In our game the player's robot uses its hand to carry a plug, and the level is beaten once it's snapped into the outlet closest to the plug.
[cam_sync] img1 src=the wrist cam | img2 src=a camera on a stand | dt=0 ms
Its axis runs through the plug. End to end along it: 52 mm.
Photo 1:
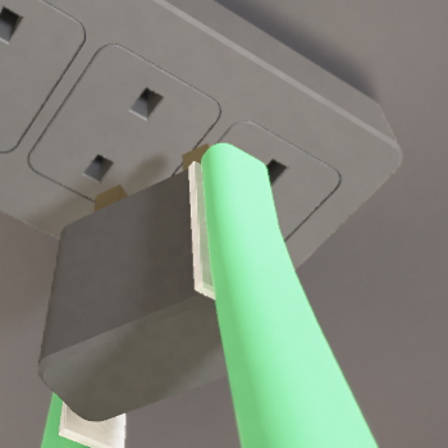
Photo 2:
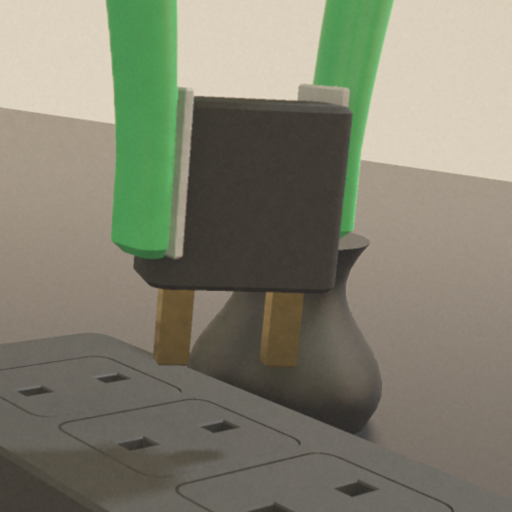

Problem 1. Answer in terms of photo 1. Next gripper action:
Twist the plug 27.2° counterclockwise, as seen from its back end. Shift the plug 8 mm left and 1 mm to the far side. Then guide it straight in.
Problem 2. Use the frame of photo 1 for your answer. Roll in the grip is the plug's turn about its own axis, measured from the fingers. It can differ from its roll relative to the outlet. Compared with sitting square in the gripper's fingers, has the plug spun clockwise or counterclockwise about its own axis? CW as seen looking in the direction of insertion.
clockwise
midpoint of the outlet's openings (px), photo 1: (121, 137)
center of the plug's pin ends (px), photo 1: (155, 174)
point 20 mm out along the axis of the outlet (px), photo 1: (117, 187)
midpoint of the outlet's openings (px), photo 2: (178, 434)
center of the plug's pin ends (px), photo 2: (224, 364)
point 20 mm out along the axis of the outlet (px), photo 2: (186, 340)
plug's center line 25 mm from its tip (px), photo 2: (235, 241)
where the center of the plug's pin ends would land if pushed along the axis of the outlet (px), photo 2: (217, 440)
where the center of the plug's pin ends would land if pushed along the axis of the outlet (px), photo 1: (155, 135)
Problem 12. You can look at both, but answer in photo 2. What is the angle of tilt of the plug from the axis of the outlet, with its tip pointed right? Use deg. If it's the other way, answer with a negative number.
-0.2
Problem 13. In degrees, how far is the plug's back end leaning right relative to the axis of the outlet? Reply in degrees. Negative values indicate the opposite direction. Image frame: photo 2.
0.2
